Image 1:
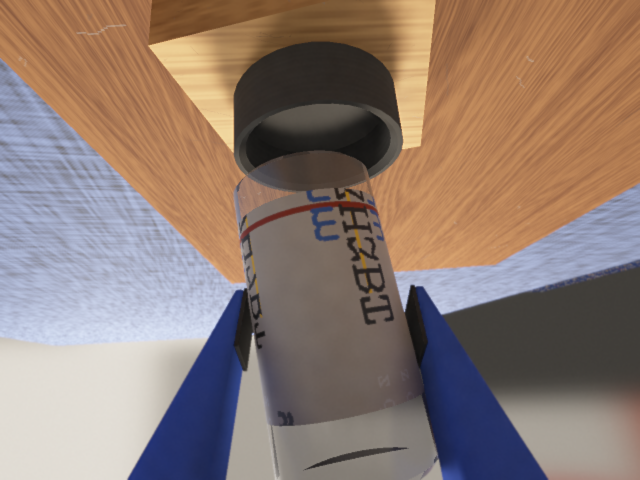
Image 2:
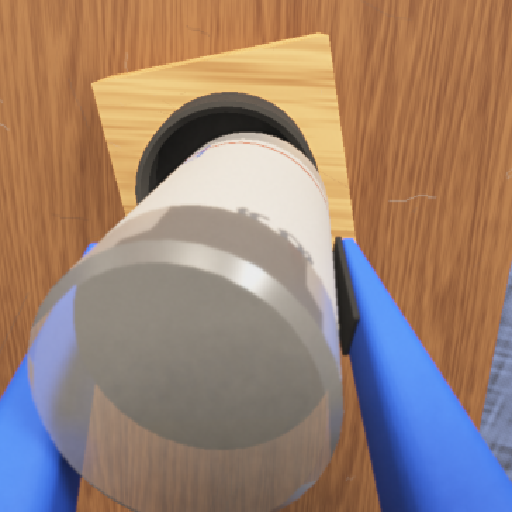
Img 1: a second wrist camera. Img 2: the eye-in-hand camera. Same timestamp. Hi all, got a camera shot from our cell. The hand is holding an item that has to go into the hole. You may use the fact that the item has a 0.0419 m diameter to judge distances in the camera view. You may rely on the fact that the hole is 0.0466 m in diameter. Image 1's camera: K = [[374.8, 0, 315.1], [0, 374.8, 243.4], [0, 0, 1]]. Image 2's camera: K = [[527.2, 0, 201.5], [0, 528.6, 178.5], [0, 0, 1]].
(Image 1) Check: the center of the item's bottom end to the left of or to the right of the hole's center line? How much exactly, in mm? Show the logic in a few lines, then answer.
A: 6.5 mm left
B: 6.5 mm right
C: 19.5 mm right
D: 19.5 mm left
Leading end at (300, 183), hole at (318, 156)
Gap along the axis ≈ 9.6 mm
Pushed straight in, it lands at (298, 156)
Its miss has a component of 20.2 px to the left
Scale that way ≈ 3.11 px/mm
Offset = 20.2 / 3.11 = 6.5 mm
Answer: A

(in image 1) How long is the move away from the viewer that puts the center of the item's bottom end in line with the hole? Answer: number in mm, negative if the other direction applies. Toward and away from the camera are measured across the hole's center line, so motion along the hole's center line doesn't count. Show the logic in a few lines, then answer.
Image 1: leading end at (300, 183), hole at (318, 156)
Image 2: leading end at (249, 207), hole at (226, 193)
Let g be the gap along the axis, d the offset away from image 1's camera, and s the offset to the right in image 1
s ≈ -6.5 mm
In image 1 it looks 7.8 mm out along the axis: 0.86 g + 0.52 d + 0.02 s = 7.8
In image 2 it looks 3.0 mm out along the axis: 0.32 g - 0.94 d + 0.11 s = 3.0
Solving: g = 9.6 mm, d = -0.7 mm
Answer: 0.7

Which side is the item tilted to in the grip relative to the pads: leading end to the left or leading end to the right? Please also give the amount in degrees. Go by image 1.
10° left

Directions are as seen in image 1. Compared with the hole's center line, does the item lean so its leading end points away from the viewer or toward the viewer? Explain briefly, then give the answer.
If it were straight, the item would be seen about 63° from end-on
It's seen about 65° from end-on
Its back end leans 65 - 63 = 2° away from the viewer, so its leading end points toward the viewer
Answer: Toward

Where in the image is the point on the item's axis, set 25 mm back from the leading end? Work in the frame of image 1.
(315, 259)

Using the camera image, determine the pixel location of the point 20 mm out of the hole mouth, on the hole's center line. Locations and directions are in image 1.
(323, 213)

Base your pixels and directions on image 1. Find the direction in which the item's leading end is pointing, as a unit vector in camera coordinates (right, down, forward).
[-0.19, -0.94, 0.27]

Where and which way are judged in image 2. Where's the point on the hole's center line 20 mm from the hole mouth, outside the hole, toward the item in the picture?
(223, 218)

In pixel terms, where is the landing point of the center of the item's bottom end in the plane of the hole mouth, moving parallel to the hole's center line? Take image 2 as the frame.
(249, 196)

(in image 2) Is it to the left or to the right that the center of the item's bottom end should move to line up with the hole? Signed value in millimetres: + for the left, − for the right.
6.6

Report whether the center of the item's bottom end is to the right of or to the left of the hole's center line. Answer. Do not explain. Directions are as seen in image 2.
Right
